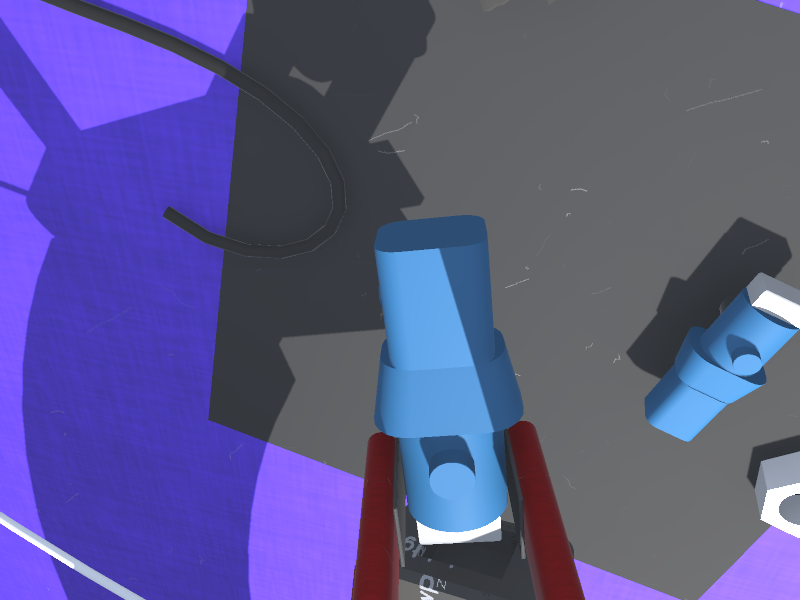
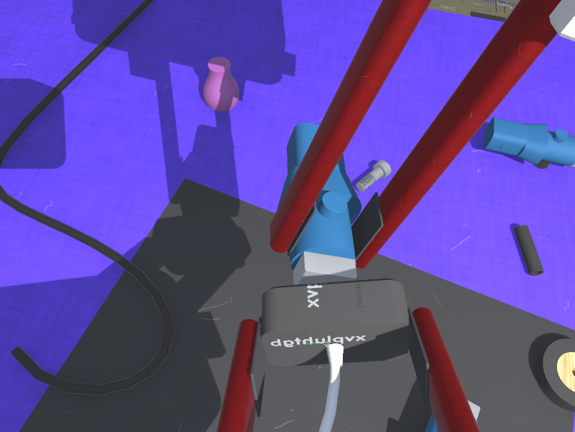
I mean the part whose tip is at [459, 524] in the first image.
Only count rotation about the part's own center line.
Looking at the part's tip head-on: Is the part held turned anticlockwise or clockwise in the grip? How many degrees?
2° anticlockwise
